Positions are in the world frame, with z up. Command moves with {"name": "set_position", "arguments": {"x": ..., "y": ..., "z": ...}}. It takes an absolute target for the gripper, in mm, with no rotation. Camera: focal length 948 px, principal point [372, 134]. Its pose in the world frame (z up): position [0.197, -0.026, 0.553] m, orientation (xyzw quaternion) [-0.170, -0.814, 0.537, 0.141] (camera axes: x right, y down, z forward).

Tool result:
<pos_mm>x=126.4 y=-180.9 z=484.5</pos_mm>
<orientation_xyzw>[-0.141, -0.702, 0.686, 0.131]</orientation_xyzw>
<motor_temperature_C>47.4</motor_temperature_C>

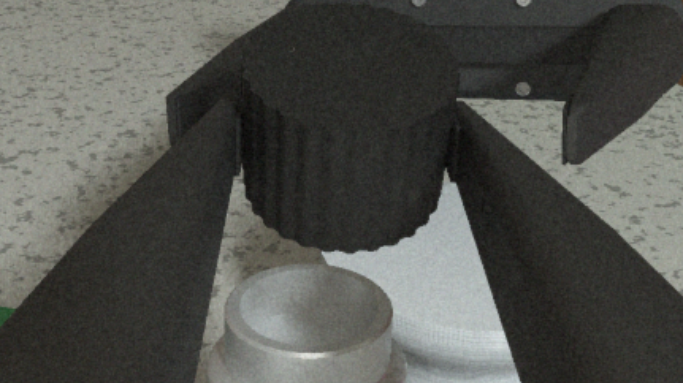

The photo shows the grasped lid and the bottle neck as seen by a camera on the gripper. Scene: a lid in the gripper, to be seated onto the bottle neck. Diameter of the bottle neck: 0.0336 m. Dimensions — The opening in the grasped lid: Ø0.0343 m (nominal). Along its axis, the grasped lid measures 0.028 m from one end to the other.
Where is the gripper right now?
x=126.4 y=-180.9 z=484.5

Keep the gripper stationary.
{"name": "set_position", "arguments": {"x": 126.4, "y": -180.9, "z": 484.5}}

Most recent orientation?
[-0.141, -0.702, 0.686, 0.131]
